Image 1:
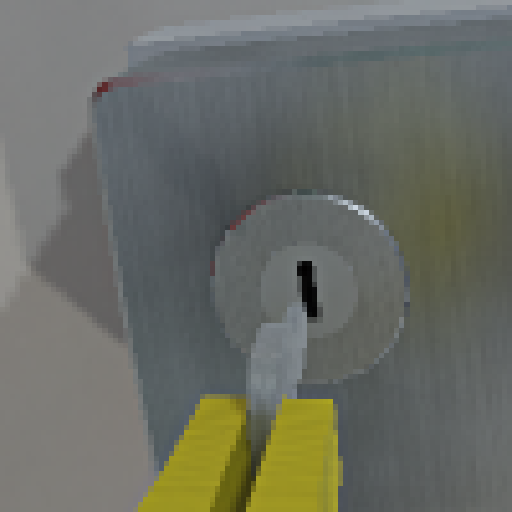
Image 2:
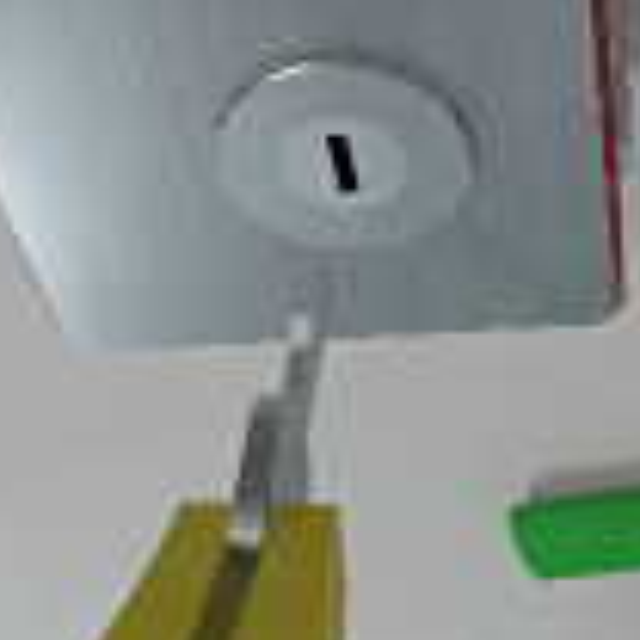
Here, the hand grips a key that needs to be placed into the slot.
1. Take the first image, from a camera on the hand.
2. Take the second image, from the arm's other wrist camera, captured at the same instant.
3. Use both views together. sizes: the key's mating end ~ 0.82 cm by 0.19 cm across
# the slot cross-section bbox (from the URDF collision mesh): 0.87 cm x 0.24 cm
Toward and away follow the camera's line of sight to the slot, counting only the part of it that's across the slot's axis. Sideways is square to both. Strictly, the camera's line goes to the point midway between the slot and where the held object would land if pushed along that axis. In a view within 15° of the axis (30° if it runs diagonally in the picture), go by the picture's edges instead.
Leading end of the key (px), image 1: [300, 326]
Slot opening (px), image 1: [308, 291]
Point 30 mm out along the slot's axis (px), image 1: [272, 368]
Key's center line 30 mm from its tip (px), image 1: [275, 414]
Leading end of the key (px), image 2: [323, 253]
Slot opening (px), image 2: [343, 164]
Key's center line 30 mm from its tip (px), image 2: [275, 503]
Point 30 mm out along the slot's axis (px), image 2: [317, 386]
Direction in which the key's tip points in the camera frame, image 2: [0.06, -0.79, 0.62]
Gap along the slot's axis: 13.5 mm
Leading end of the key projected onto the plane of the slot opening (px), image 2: [335, 161]
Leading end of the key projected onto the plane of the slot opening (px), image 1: [314, 294]
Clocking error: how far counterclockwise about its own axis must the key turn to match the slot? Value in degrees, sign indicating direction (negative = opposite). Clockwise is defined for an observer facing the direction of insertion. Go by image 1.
5
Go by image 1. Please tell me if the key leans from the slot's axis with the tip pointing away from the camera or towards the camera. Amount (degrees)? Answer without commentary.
Away, 2 degrees
